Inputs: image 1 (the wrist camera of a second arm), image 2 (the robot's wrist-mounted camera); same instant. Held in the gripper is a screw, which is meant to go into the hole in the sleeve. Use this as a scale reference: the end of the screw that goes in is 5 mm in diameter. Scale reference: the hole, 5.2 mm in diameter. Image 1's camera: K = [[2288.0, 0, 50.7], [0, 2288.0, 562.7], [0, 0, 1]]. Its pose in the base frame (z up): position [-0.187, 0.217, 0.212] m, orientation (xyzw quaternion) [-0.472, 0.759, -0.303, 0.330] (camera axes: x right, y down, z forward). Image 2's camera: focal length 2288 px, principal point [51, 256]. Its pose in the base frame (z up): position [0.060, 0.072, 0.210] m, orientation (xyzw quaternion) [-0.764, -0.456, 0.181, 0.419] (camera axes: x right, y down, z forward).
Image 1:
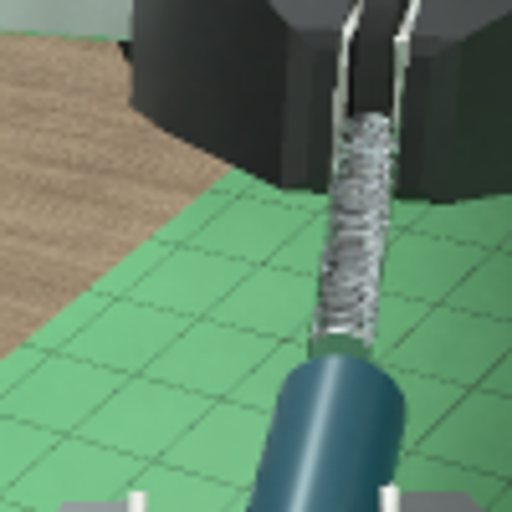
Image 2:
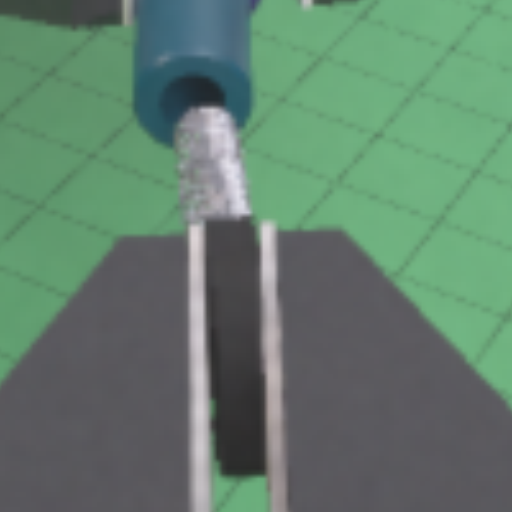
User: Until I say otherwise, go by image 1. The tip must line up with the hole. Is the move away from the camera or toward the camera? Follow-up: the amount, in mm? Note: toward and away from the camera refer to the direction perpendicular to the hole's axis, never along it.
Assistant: away, 0.3 mm
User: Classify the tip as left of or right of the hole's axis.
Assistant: left
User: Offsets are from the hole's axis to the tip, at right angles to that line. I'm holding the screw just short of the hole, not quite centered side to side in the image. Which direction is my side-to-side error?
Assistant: Leftward.
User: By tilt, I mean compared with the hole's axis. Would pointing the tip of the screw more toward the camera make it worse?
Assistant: No
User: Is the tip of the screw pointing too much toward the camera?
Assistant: No
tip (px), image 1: [339, 354]
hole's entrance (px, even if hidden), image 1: [342, 405]
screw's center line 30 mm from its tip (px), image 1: [373, 108]
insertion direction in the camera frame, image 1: [-0.23, 0.65, -0.73]
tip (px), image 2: [206, 135]
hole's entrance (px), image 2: [192, 103]
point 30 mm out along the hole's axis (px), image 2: [195, 334]
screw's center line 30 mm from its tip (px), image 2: [232, 330]
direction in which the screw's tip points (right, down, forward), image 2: [0.00, -0.46, 0.89]
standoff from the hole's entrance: 5.5 mm
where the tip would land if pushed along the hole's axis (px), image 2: [205, 98]
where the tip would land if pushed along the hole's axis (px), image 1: [328, 398]
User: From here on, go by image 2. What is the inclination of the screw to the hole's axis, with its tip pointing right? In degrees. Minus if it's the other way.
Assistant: -3
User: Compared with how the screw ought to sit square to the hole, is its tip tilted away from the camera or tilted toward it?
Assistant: Away from the camera
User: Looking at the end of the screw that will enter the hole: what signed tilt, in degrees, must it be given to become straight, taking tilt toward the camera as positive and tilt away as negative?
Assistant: 7°
